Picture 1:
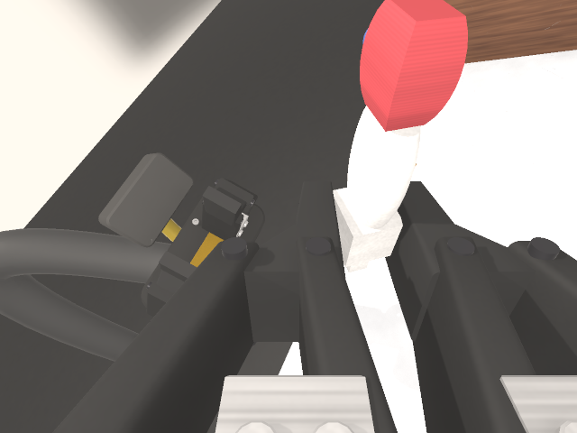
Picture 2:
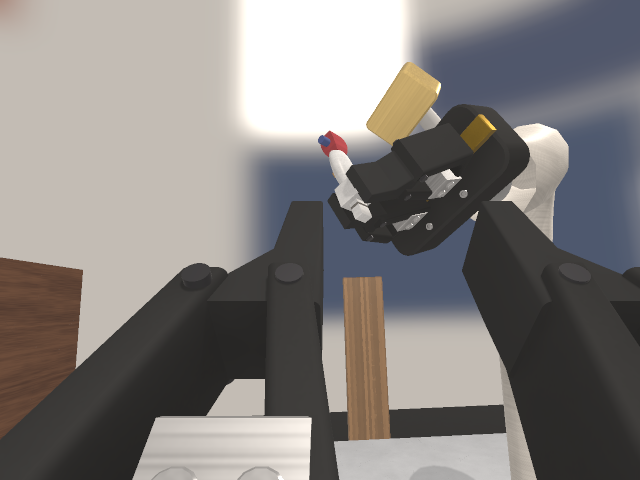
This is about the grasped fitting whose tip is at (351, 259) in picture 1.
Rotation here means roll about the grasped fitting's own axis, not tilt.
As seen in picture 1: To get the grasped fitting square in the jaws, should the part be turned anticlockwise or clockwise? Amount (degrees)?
16 deg clockwise
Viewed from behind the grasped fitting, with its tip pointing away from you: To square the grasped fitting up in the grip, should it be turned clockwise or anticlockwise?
clockwise
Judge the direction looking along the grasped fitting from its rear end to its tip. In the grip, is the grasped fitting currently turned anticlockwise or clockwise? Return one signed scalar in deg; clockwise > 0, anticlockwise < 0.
-16
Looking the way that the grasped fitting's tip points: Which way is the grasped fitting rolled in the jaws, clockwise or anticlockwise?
anticlockwise
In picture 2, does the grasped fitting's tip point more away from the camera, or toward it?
toward
